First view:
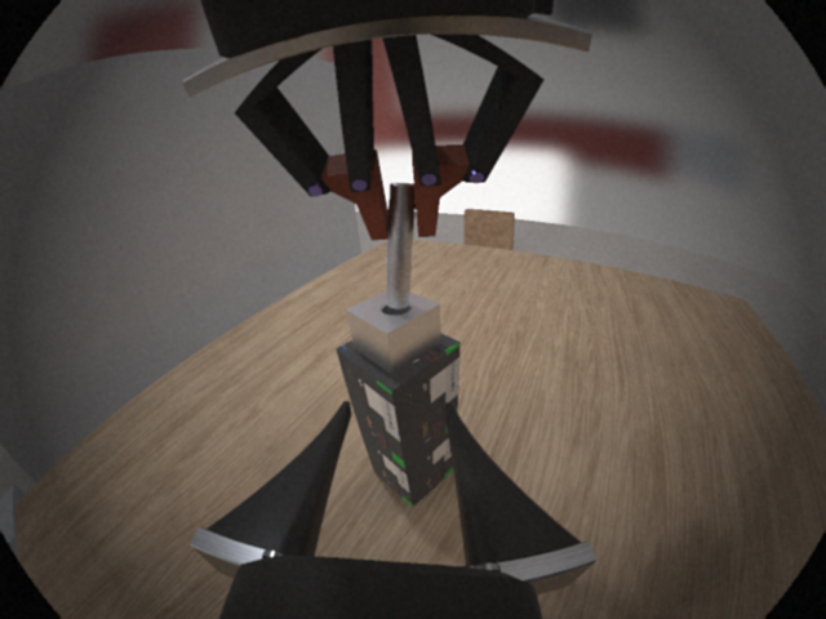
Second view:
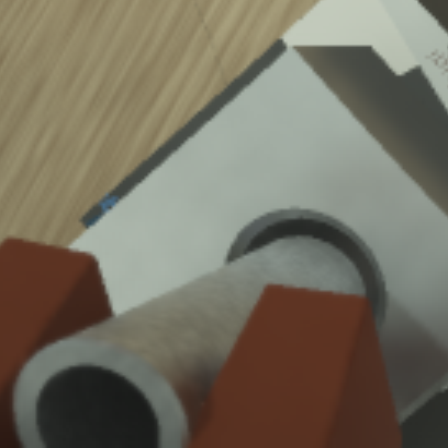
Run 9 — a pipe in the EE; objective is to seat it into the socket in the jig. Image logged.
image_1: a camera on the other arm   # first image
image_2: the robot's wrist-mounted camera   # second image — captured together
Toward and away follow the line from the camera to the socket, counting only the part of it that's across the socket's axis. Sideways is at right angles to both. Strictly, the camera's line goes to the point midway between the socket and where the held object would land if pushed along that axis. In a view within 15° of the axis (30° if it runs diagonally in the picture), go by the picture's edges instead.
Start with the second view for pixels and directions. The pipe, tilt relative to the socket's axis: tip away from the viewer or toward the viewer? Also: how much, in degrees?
away, 6.4 degrees

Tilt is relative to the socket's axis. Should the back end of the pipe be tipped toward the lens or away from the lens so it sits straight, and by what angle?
Away from the lens, 6.4°

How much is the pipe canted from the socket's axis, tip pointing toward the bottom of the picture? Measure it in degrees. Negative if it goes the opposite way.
-3.4

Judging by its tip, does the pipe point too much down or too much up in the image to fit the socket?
up

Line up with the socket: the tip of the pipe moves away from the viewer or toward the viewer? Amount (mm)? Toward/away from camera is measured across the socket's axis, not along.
away, 0.8 mm
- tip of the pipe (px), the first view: [397, 302]
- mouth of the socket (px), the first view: [396, 306]
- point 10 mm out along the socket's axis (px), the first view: [394, 287]
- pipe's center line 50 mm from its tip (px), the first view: [402, 190]
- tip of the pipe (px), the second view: [305, 294]
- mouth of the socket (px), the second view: [303, 289]
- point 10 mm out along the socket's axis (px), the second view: [261, 305]
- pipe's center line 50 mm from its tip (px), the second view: [113, 416]
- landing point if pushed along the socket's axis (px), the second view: [313, 291]
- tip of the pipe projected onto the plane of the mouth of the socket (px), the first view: [398, 306]
